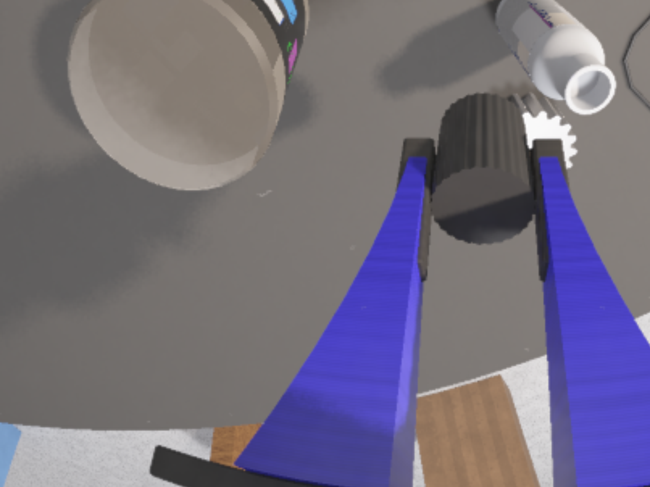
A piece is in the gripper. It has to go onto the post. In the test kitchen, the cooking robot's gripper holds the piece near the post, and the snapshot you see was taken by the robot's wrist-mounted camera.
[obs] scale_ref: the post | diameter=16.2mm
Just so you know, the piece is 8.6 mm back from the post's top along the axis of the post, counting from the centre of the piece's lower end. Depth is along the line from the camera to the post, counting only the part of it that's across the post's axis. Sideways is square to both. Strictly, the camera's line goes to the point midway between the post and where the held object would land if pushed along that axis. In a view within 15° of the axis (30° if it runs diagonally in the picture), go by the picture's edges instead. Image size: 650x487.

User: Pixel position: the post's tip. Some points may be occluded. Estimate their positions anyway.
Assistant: [590, 90]
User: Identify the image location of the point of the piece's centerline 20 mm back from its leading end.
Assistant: [483, 175]
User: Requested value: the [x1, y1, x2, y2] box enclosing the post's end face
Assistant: [565, 65, 615, 114]
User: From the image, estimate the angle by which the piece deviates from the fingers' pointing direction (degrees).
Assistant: 12
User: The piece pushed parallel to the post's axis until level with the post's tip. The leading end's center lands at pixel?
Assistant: [476, 114]
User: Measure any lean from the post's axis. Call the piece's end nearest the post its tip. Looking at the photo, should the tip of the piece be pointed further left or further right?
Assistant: It should be pointed further left.
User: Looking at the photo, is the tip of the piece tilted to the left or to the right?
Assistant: To the right.
